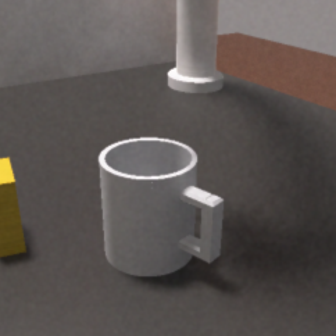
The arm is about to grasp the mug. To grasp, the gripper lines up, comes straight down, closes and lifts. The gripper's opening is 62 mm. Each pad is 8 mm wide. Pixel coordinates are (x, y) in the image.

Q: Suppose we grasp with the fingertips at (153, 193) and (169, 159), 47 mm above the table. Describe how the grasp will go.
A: It's held firmly, and lifts cleanly.
